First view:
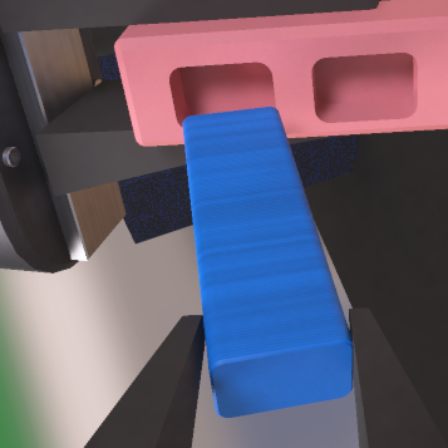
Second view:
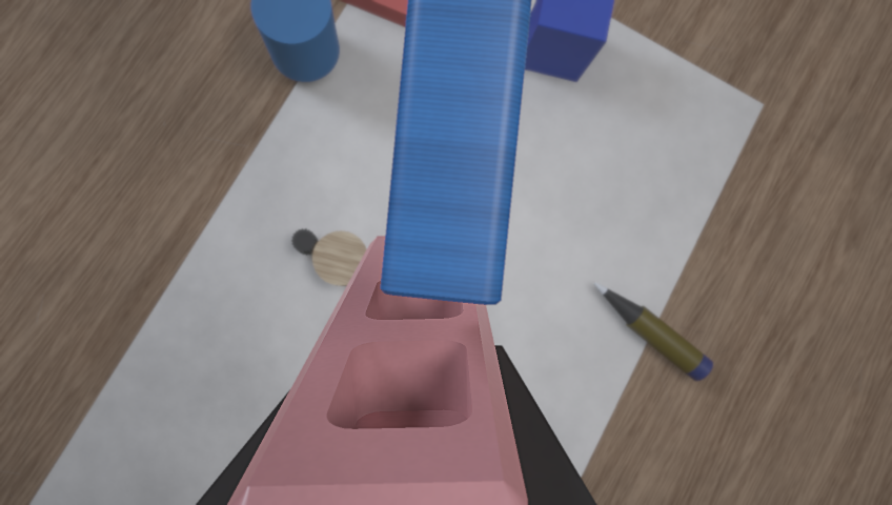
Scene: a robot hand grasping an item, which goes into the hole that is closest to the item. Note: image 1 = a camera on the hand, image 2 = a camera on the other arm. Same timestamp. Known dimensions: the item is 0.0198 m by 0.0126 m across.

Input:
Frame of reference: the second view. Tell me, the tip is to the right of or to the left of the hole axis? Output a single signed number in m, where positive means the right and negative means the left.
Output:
0.005

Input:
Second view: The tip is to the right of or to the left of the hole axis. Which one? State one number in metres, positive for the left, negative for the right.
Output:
-0.005

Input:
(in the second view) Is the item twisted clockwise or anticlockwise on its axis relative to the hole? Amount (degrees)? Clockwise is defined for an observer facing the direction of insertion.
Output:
3° clockwise

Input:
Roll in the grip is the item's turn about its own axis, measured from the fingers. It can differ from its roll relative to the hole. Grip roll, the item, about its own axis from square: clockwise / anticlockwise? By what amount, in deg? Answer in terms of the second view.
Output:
1° clockwise

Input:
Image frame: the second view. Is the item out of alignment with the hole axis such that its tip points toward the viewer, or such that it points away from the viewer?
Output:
Toward

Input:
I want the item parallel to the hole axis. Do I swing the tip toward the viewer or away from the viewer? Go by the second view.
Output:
Away

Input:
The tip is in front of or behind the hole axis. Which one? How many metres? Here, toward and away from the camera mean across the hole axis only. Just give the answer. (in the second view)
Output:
0.002 m behind

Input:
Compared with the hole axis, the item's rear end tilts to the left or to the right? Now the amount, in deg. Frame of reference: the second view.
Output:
8° right

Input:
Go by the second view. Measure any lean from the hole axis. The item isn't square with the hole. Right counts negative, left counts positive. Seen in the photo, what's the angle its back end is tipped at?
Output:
-8°
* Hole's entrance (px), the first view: (223, 97)
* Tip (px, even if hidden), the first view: (233, 136)
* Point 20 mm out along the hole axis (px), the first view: (209, 139)
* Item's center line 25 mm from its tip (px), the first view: (248, 209)
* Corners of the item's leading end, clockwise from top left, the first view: (183, 117), (276, 106), (279, 153), (190, 165)
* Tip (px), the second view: (443, 292)
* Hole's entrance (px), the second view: (404, 377)
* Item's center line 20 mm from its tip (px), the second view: (460, 120)
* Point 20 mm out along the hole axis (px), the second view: (396, 206)
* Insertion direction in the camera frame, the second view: [0.03, 0.97, 0.25]
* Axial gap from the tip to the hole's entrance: 0.009 m
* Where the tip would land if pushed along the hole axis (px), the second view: (445, 367)
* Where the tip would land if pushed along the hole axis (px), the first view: (238, 117)

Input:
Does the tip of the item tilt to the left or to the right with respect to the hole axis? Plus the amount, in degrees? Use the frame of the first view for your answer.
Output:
14° left

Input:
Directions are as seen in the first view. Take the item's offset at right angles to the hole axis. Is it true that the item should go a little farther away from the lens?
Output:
No
